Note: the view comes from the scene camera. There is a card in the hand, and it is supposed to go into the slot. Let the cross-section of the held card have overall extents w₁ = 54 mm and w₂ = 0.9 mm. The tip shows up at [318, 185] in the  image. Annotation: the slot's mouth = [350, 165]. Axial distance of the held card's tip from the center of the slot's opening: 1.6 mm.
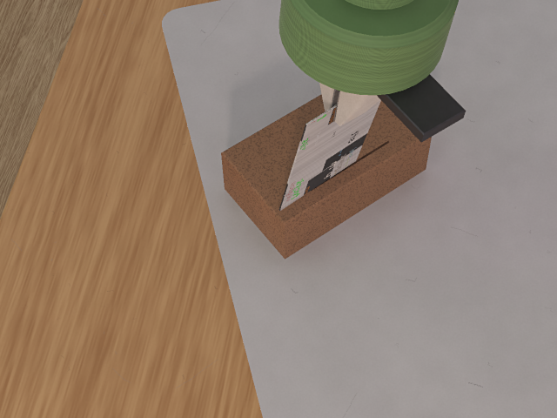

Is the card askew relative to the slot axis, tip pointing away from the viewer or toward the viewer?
away
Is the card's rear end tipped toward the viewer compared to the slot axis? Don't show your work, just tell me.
yes
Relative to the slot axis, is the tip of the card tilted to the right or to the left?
left
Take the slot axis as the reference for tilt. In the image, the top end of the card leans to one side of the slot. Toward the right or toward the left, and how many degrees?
Toward the right, 9°
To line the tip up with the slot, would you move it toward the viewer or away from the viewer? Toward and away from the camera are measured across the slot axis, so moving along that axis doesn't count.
away
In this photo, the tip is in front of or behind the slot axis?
in front
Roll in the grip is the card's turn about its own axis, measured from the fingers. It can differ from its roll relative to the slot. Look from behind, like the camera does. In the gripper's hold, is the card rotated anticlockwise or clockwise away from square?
It's rotated anticlockwise by 3 degrees.
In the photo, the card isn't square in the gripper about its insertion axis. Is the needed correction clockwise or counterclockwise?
Clockwise
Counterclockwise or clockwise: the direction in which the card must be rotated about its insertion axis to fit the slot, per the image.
clockwise
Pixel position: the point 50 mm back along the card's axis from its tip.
[335, 136]
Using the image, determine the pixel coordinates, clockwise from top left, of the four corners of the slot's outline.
[311, 188], [386, 141], [388, 143], [313, 189]
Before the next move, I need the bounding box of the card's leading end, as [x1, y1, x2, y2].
[280, 161, 354, 209]
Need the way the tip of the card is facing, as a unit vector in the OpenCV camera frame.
[-0.14, 0.46, 0.88]
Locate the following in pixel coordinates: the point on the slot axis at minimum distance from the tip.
[350, 163]
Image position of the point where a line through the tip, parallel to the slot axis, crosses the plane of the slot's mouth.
[318, 186]
